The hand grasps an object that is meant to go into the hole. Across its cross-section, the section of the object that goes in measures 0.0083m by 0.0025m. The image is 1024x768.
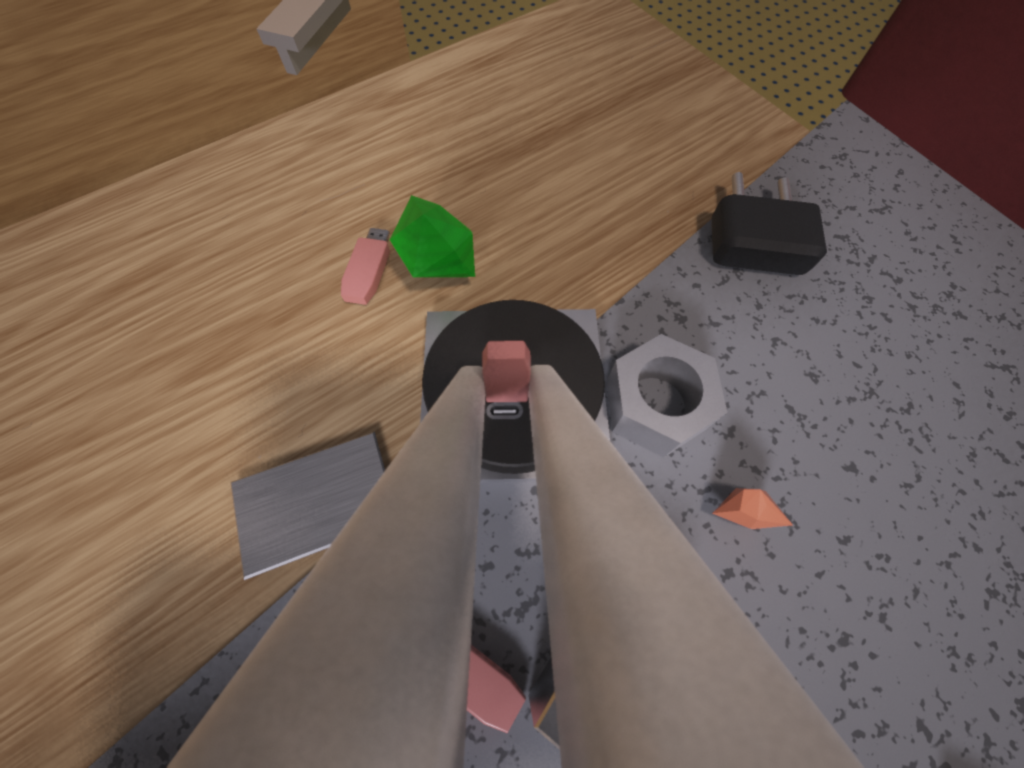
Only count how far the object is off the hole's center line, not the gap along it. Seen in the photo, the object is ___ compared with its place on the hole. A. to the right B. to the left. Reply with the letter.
A
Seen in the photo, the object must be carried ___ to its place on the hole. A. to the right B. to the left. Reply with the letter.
B
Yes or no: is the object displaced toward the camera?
No
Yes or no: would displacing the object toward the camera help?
Yes
